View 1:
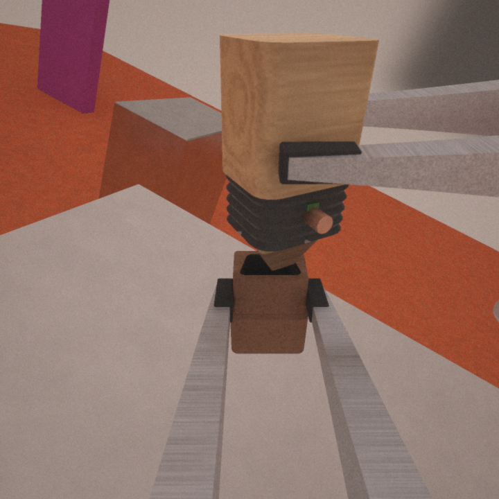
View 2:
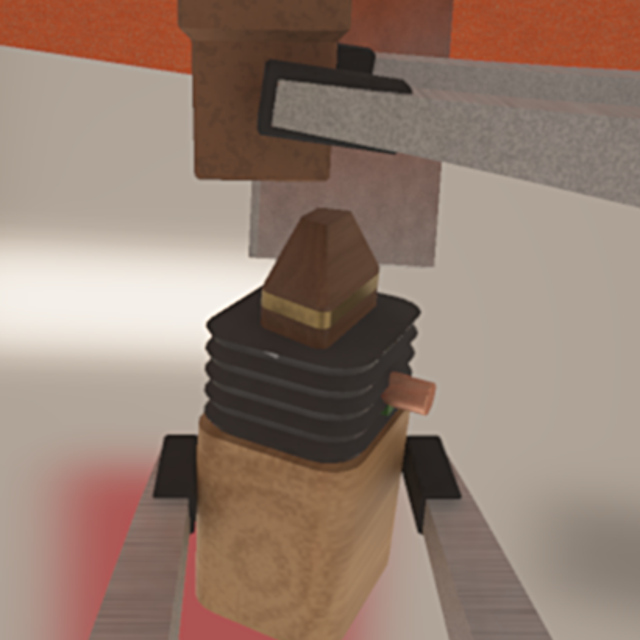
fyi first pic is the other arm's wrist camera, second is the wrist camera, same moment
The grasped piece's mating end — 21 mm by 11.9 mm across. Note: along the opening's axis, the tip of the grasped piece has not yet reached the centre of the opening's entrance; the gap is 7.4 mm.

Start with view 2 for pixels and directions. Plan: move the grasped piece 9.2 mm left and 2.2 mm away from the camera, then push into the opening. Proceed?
Not yet. Turn the grasped piece 28° clockwise, as seen from its back end. Then make that move, and slide it straight in.
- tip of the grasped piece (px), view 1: [279, 263]
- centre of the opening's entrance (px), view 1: [269, 264]
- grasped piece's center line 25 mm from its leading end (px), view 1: [285, 194]
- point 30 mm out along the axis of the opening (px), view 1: [272, 189]
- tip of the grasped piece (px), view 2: [325, 215]
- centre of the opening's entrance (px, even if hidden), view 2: [261, 157]
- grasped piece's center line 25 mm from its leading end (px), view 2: [312, 371]
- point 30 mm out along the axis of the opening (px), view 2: [259, 348]
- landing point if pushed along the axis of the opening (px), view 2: [327, 162]
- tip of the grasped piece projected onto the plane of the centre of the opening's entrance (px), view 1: [278, 280]
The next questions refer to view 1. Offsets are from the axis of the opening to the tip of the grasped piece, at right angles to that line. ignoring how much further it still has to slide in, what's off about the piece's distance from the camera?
it's too close
